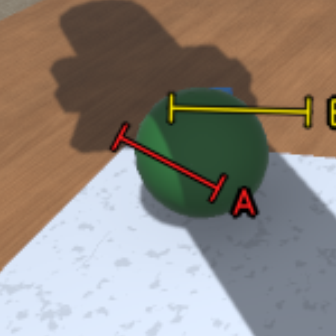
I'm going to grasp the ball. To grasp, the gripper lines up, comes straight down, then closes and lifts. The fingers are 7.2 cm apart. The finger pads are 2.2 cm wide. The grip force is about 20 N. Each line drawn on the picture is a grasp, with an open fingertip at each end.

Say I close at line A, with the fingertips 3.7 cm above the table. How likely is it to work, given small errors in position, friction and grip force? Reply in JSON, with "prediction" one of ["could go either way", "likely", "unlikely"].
{"prediction": "likely"}
